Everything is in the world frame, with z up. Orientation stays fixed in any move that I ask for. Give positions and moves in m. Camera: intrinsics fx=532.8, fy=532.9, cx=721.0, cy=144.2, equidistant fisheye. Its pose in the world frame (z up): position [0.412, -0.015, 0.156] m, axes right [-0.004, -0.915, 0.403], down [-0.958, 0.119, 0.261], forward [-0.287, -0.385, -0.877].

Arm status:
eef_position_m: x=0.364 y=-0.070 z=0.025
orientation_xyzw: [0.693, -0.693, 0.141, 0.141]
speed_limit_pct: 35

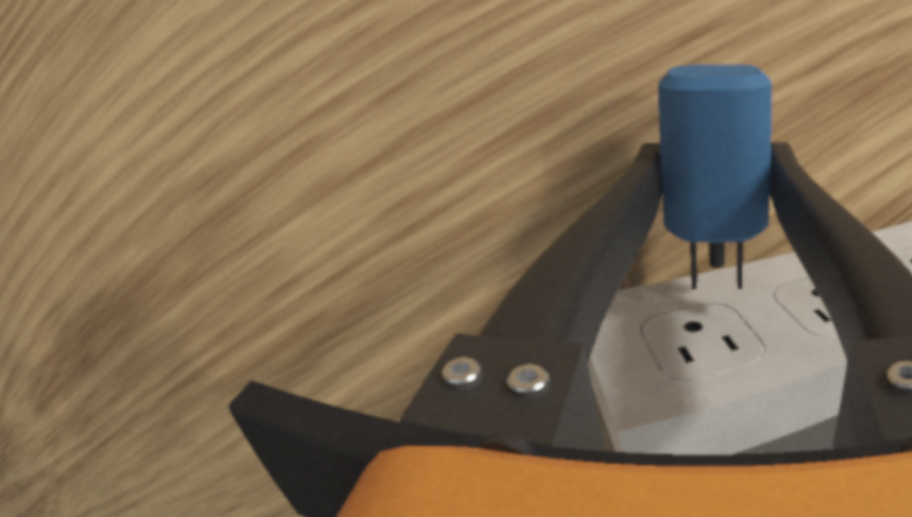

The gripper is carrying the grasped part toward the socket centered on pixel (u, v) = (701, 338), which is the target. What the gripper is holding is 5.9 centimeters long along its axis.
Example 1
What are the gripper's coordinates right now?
x=0.364 y=-0.070 z=0.025
